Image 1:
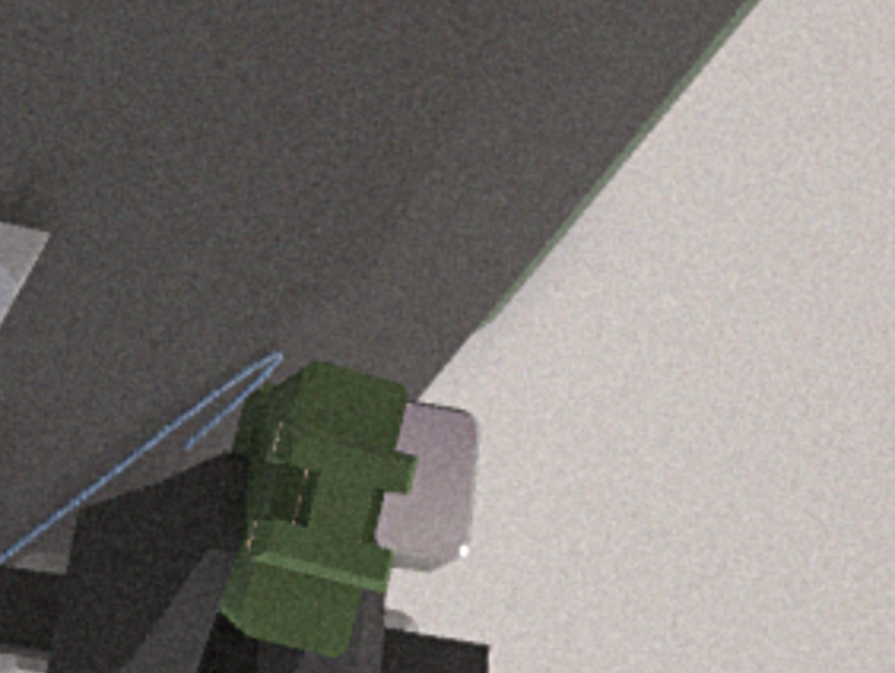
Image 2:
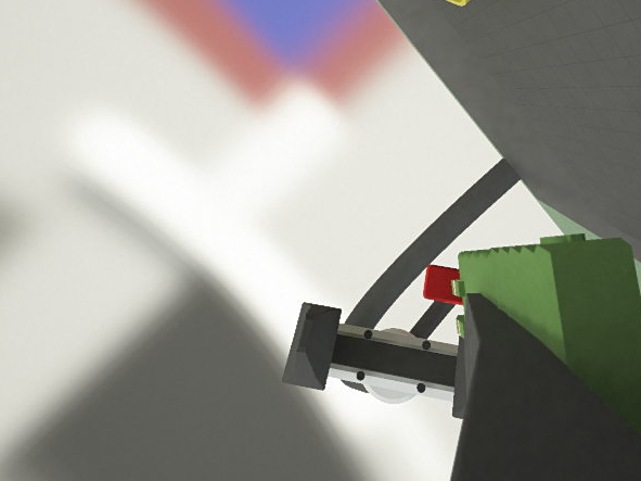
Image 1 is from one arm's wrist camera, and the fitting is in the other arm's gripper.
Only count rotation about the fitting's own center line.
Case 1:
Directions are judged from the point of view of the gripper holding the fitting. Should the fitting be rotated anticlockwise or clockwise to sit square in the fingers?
clockwise
